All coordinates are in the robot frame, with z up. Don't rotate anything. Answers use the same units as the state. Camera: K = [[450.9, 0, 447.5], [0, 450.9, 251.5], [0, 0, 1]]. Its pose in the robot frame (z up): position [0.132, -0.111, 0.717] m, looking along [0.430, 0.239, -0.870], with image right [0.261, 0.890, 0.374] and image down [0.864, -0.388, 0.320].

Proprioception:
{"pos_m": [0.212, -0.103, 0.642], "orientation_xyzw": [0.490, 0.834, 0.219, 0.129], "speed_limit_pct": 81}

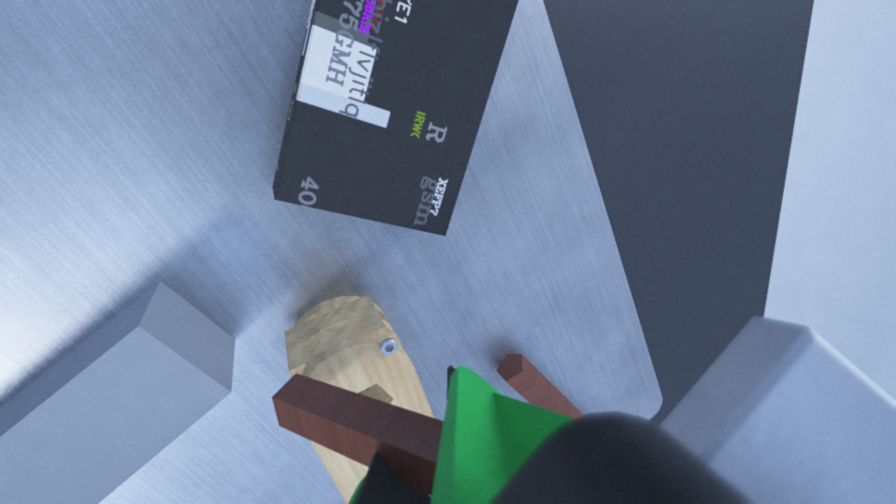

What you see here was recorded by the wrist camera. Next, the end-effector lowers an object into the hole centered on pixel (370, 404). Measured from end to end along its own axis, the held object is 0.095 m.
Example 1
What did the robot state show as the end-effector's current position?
[0.212, -0.103, 0.642]
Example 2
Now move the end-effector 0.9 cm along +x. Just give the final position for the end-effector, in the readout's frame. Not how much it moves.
[0.221, -0.103, 0.642]
